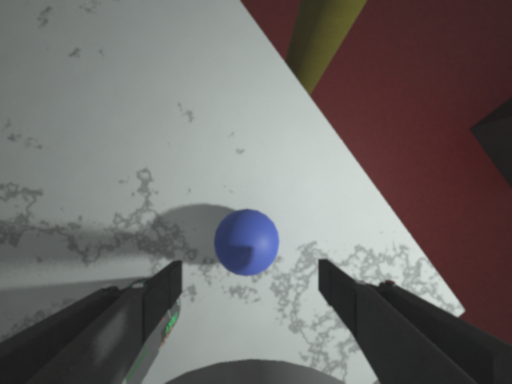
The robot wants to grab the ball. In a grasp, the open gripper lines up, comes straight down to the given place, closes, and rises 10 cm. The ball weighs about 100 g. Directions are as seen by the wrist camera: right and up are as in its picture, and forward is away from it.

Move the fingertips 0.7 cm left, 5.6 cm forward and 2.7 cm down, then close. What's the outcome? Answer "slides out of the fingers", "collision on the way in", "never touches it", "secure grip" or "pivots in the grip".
slides out of the fingers

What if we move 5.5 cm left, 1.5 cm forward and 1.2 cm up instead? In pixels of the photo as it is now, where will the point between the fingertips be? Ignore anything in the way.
(182, 252)

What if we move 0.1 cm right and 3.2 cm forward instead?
(252, 259)
